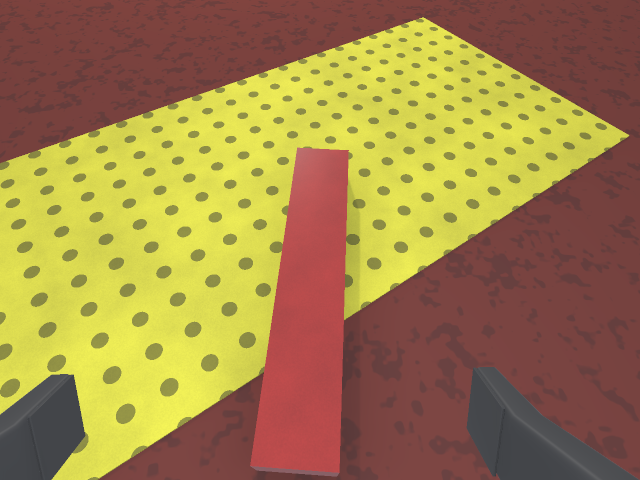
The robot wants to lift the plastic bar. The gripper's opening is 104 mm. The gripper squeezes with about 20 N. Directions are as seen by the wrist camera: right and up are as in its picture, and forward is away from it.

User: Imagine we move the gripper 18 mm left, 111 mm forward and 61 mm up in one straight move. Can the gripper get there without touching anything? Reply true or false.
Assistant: true

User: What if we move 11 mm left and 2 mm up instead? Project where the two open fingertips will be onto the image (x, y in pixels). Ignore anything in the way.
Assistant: (37, 397) and (428, 390)

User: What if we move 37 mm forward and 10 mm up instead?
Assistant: (144, 333) and (430, 329)

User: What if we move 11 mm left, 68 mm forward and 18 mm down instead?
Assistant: (153, 378) and (386, 374)
